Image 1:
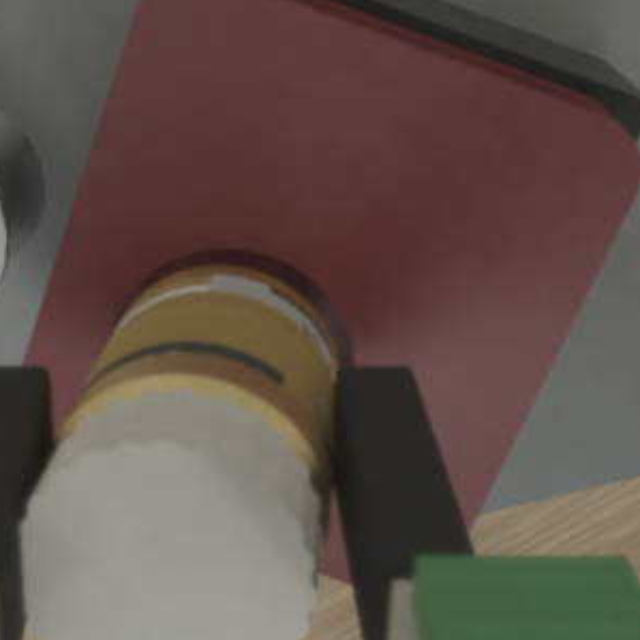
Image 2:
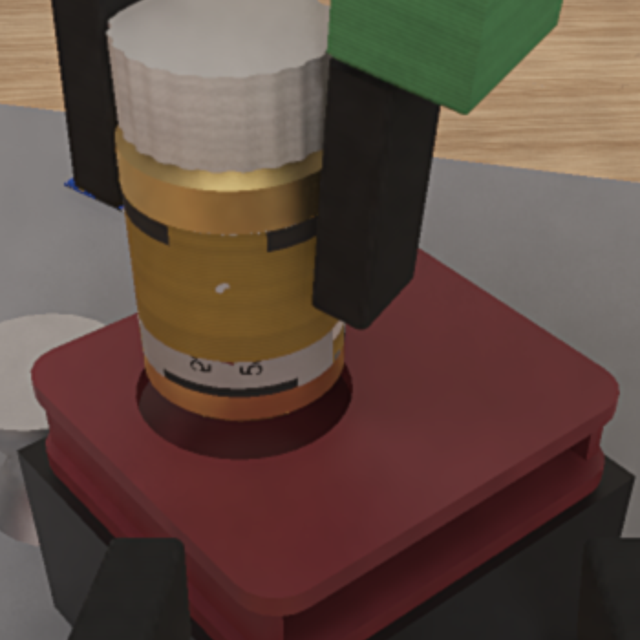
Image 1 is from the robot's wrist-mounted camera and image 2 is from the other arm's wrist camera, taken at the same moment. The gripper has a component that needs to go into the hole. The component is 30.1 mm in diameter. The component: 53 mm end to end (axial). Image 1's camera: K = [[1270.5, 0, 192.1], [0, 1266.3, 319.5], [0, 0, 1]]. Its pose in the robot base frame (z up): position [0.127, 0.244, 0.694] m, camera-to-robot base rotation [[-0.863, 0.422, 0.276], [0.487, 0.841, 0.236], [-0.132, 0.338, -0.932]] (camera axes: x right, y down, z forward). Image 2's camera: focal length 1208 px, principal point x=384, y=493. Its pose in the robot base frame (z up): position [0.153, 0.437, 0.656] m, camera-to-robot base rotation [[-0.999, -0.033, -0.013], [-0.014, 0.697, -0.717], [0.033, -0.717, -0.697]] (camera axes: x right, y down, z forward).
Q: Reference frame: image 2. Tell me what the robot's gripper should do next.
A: It's lined up and straight, so slide it straight in.

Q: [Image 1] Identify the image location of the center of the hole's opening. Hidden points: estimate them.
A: x=229, y=367

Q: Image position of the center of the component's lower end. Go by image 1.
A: x=224, y=370

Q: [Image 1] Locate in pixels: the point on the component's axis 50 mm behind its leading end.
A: x=166, y=566

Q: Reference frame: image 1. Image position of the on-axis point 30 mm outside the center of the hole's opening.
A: x=201, y=466

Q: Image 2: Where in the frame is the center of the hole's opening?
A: x=245, y=386

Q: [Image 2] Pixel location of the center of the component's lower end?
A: x=245, y=365

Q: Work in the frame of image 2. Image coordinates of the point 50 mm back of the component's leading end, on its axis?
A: x=226, y=46

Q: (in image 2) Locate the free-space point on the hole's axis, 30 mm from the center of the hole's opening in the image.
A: x=234, y=216

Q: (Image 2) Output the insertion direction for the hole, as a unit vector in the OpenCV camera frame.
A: [-0.03, 0.72, 0.70]

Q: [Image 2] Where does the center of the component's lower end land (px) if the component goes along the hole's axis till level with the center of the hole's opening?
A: x=246, y=382

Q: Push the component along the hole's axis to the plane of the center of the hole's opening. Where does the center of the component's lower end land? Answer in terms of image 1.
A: x=227, y=360

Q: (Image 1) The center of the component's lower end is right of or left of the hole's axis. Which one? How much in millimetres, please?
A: left, 0.5 mm
